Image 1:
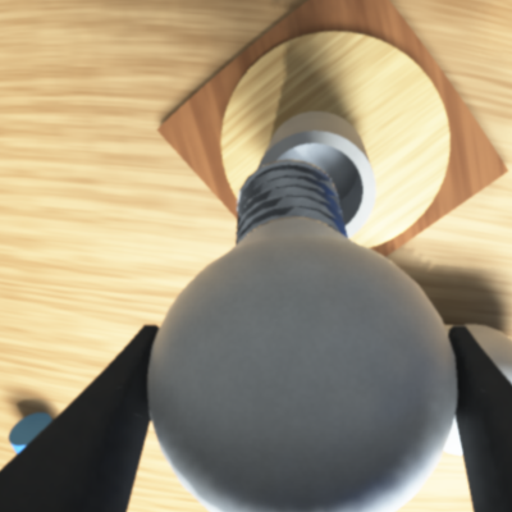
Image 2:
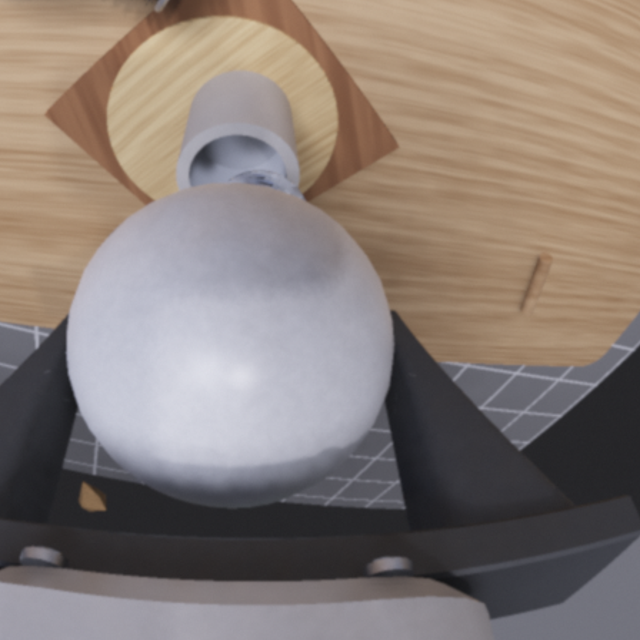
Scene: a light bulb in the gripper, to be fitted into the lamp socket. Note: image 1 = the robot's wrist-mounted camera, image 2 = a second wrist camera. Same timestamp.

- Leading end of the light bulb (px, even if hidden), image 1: [288, 201]
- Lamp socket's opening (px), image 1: [314, 191]
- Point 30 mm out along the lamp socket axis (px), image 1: [311, 229]
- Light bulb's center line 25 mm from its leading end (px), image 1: [292, 264]
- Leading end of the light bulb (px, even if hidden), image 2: [260, 215]
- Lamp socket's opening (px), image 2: [237, 177]
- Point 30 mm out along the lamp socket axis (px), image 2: [234, 247]
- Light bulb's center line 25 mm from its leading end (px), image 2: [250, 257]
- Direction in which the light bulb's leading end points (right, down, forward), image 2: [0.10, -0.46, 0.88]
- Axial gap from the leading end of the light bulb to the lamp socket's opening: 14.9 mm
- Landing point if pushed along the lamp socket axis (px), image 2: [260, 183]
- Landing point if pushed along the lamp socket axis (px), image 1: [291, 184]
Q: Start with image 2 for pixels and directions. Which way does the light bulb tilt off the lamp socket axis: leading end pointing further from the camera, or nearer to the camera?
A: Further
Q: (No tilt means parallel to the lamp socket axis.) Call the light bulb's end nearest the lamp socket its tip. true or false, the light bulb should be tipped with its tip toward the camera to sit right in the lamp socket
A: true
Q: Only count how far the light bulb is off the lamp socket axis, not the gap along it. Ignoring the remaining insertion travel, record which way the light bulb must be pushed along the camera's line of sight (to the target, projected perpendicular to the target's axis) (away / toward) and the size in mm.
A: Toward, 1.8 mm
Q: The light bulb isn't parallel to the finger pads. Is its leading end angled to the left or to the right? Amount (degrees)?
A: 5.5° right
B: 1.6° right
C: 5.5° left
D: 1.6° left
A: A
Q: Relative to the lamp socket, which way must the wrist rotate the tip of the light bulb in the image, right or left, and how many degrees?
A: Left, 5.8 degrees
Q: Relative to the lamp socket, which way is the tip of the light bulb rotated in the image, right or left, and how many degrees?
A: Right, 5.8 degrees
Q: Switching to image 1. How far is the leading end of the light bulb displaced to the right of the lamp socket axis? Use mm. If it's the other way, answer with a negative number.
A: -6.5
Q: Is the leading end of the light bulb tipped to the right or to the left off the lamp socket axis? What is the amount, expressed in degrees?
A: 7.7° left
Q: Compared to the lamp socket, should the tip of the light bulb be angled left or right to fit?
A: Right.
